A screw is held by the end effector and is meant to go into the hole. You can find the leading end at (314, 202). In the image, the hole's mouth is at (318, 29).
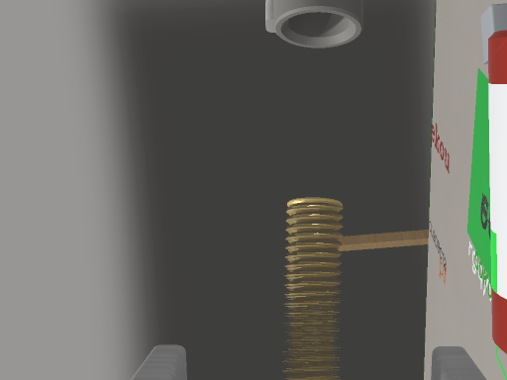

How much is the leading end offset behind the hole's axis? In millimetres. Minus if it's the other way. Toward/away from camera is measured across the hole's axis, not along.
+5.3

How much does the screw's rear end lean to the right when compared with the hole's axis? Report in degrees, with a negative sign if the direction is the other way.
-1

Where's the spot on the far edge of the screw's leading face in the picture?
(314, 207)

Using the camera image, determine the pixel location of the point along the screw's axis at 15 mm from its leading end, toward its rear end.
(313, 289)

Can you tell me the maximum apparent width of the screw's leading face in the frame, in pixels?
55 px

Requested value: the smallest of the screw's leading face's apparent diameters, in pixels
11 px

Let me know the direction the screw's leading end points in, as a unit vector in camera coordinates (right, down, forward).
[0.02, -0.99, 0.16]

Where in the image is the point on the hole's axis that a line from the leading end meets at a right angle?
(316, 196)

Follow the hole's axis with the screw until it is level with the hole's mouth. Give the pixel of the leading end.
(316, 43)
